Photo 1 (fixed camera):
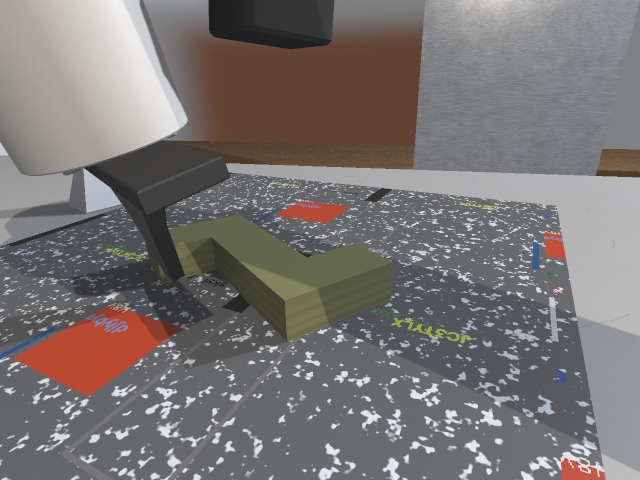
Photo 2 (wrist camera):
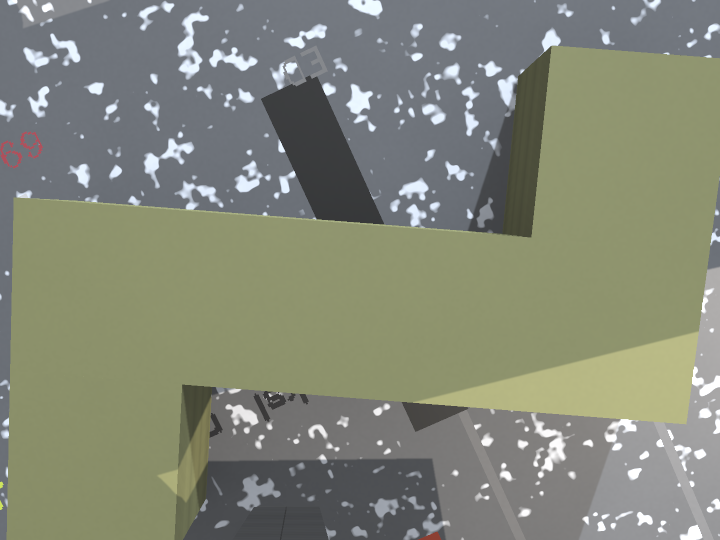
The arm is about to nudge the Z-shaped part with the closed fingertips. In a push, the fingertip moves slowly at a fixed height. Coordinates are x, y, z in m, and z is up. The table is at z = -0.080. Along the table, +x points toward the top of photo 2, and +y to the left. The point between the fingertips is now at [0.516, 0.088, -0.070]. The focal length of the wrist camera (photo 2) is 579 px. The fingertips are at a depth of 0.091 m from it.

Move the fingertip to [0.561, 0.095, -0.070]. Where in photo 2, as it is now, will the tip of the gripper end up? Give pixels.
[240, 231]

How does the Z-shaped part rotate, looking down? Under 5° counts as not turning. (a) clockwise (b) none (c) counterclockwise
a
